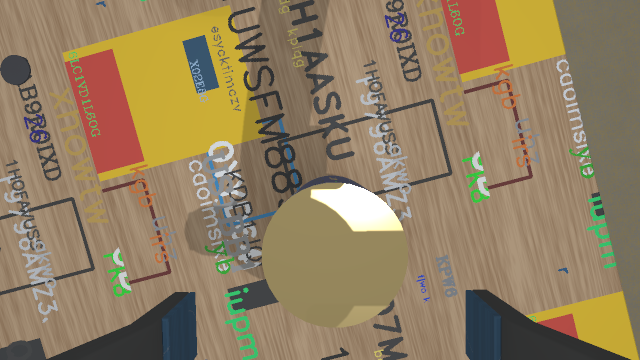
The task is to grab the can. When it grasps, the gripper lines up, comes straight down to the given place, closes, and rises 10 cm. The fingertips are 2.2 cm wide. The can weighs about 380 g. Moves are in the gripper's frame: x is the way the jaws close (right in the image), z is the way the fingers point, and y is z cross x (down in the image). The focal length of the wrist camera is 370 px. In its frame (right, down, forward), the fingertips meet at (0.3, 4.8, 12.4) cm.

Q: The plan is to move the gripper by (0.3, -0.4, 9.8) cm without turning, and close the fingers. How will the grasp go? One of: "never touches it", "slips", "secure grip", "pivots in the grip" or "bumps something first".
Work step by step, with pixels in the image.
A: Open fingertips: (259, 245) and (409, 243)
Their height above the table: 7.4 cm
Way in: clear.
The fingers overlap it by 3.6 cm from their tips.
Width at the pads: 7.3 cm
Once gripped, the pads press on it head-on.
Weight: about 380 g
Center of mass: (332, 234), 0.2 cm horizontally from the middle of where it's gripped
The pads can hold that.
Answer: secure grip
